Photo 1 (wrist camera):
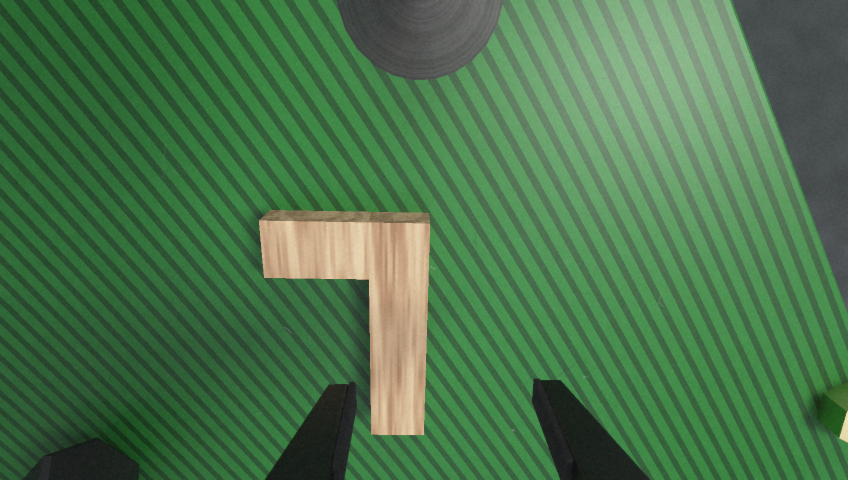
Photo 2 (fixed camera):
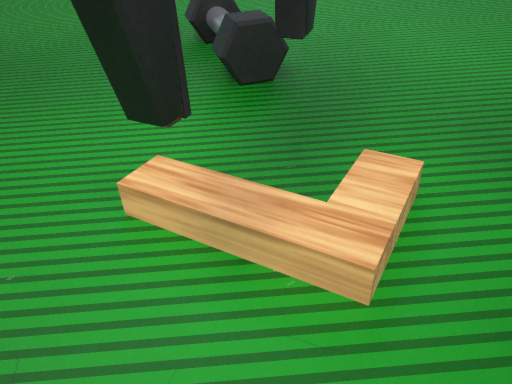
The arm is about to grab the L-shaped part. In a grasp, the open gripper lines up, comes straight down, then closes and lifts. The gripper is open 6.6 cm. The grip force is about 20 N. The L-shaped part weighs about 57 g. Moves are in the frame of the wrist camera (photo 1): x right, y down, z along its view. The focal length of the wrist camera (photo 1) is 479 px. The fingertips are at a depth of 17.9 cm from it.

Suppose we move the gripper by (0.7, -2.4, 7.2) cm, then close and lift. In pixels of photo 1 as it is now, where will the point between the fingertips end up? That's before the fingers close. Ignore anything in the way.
(452, 303)

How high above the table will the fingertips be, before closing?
0.9 cm

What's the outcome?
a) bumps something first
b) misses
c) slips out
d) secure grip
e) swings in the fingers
a

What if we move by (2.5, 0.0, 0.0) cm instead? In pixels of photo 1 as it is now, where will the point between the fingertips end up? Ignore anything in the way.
(511, 391)

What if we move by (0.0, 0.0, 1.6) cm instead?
(443, 379)
